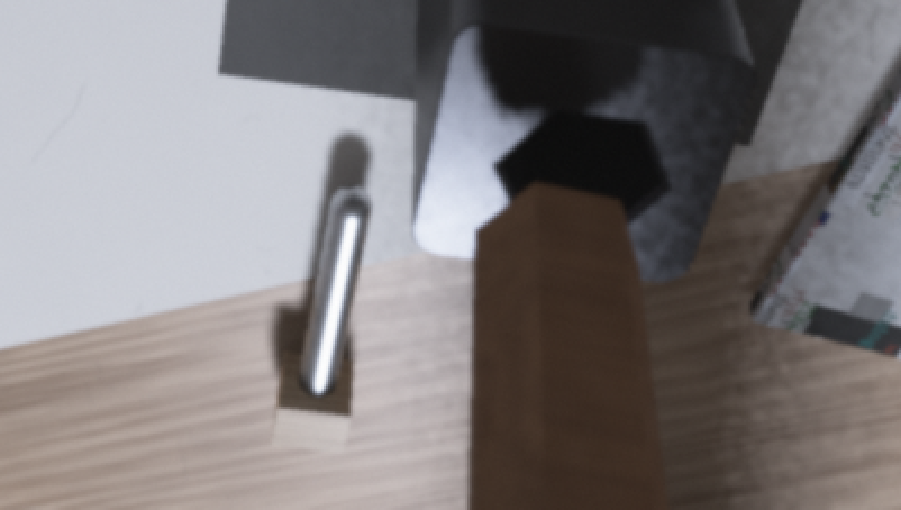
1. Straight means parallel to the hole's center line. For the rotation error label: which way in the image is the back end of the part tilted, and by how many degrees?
Left, 2°
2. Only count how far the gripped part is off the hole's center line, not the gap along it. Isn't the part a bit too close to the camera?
Yes
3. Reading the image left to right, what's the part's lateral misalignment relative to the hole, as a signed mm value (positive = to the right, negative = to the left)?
-4.1 mm
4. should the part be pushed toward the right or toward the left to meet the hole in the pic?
toward the right
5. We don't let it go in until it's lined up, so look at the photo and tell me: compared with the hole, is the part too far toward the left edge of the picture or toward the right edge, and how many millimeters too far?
Toward the left edge, 4.1 mm
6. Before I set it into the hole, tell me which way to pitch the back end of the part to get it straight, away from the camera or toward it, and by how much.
Away from the camera by 3°
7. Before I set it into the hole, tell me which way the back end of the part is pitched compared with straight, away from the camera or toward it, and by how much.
Toward the camera by 3°
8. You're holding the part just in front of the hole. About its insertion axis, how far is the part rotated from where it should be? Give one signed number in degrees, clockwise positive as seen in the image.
+4°
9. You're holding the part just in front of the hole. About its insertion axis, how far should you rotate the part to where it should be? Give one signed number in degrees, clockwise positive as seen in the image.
-4°
